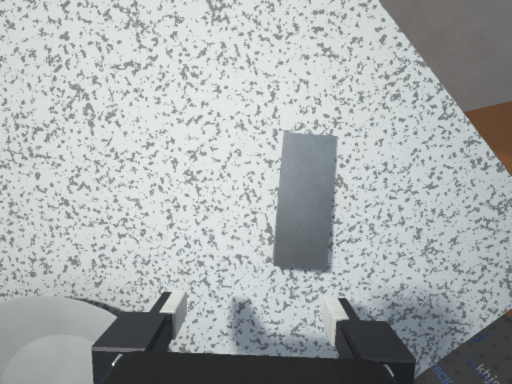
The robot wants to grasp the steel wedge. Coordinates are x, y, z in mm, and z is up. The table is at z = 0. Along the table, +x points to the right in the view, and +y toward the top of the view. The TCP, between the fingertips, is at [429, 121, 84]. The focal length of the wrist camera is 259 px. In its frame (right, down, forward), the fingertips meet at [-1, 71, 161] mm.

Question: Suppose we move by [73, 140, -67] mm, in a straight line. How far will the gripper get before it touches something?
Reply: All the way

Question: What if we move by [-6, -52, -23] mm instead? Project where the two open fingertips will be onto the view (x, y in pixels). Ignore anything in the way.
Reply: [189, 352] and [303, 356]

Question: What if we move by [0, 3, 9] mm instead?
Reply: [182, 307] and [326, 312]

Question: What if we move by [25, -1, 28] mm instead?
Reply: [221, 335] and [385, 341]

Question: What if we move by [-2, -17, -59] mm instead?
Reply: [205, 283] and [303, 286]
